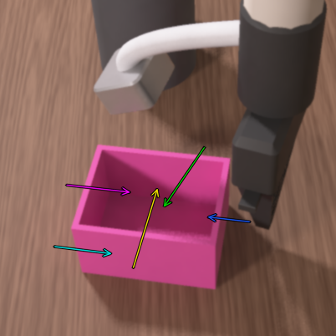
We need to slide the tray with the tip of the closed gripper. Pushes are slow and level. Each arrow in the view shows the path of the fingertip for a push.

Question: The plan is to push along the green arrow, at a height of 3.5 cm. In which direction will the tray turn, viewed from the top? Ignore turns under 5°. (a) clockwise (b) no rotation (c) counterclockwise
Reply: a
